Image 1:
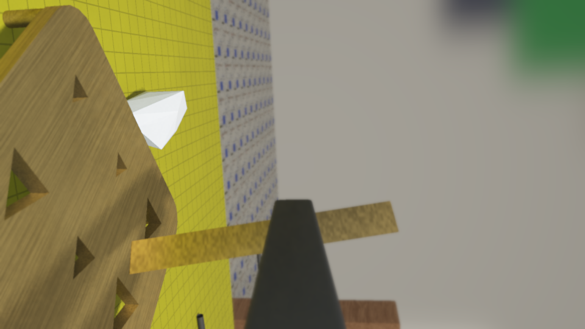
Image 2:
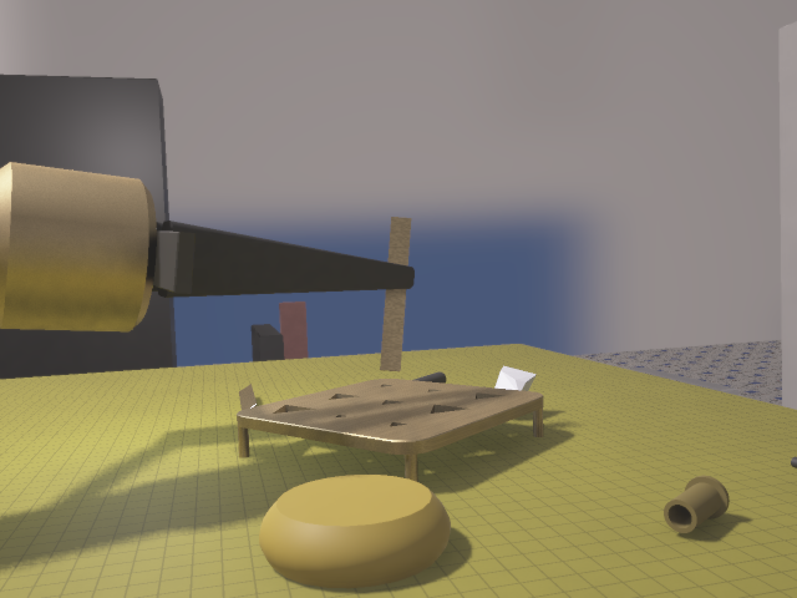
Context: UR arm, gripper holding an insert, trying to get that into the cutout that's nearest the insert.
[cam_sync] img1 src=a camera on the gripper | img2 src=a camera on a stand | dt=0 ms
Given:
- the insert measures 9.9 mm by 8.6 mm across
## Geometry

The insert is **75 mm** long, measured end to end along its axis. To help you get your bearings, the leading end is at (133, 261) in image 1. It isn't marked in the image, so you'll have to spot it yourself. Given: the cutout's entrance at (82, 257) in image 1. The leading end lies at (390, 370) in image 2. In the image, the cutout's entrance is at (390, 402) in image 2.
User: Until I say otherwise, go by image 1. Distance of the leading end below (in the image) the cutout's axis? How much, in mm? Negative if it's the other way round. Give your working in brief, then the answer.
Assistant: Leading end at (133, 261), cutout at (82, 257)
Gap along the axis ≈ 15.5 mm
Pushed straight in, it lands at (82, 260)
Its miss has a component of 3.4 px toward the bottom of the picture
Scale that way ≈ 3.54 px/mm
Offset = 3.4 / 3.54 = 1.0 mm
Final answer: 1.0

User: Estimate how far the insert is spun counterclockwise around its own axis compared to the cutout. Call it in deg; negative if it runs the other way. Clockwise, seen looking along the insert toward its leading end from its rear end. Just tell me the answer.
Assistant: -21

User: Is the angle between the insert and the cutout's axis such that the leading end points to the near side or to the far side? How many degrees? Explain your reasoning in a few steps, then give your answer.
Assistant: If it were straight, the insert would be seen about 65° from end-on
It's seen about 70° from end-on
Its rear end leans 70 - 65 = 5° to the far side, so its leading end points to the near side
Final answer: 5 degrees to the near side

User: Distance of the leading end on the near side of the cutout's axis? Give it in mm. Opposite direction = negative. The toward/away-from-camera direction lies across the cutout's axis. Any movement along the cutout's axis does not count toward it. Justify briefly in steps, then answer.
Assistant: Image 1: leading end at (133, 261), cutout at (82, 257)
Image 2: leading end at (390, 370), cutout at (390, 402)
Let g be the gap along the axis, d the offset away from image 1's camera, and s the offset downward in image 1
s ≈ 1.0 mm
In image 1 it looks 13.6 mm out along the axis: 0.86 g + 0.51 d = 13.6
In image 2 it looks 0.4 mm across the axis (right is positive): 0.99 d - 0.16 s = 0.4
Solving: g = 15.5 mm, d = 0.6 mm
Final answer: -0.6

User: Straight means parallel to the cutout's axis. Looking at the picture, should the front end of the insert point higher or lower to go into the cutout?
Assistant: higher
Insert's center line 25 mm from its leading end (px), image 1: (220, 247)
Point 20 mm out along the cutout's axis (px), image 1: (148, 258)
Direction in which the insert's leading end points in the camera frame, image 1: [-0.99, 0.16, 0.01]
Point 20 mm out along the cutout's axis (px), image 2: (389, 361)
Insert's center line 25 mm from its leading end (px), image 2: (393, 319)
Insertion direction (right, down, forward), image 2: [0.04, 1.00, 0.05]
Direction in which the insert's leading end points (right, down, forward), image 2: [-0.07, 0.99, -0.09]
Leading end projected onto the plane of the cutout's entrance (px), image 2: (391, 402)
